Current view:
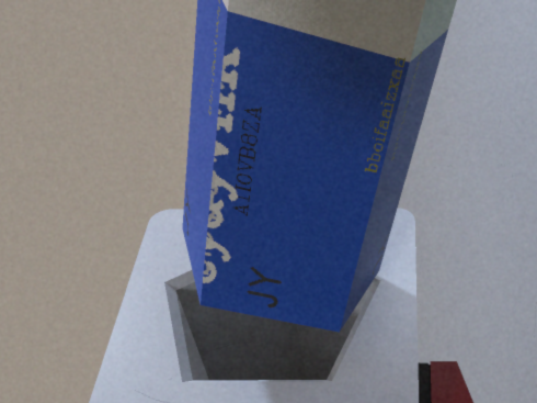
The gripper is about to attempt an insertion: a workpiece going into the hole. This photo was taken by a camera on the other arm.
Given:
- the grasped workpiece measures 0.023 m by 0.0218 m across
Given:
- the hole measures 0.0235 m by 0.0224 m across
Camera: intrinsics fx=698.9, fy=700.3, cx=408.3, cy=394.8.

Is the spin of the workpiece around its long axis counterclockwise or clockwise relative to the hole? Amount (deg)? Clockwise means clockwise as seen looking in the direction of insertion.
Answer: 0°
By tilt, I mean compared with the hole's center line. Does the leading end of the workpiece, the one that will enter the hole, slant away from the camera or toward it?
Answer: toward
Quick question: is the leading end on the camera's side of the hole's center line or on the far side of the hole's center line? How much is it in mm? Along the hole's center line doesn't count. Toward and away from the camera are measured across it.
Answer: far side, 1.3 mm
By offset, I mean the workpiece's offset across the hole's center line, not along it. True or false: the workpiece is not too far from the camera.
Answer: False
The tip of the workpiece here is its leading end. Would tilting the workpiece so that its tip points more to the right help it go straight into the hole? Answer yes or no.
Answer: yes
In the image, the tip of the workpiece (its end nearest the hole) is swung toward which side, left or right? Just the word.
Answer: left
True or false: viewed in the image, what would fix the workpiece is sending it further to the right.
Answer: False
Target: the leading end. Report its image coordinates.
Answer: (280, 267)
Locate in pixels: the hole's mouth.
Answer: (268, 306)
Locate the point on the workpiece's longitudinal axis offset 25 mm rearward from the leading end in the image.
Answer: (321, 34)
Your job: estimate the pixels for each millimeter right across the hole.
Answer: 8.7
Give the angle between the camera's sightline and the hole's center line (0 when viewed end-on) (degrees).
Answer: 45°
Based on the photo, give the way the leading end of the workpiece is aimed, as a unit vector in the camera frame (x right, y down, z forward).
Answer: [-0.27, 0.72, 0.64]
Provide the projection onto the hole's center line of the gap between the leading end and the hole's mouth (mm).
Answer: 4.5 mm
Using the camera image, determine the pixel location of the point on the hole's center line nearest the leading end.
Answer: (262, 278)
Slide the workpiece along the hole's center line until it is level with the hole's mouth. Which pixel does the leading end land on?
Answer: (286, 295)
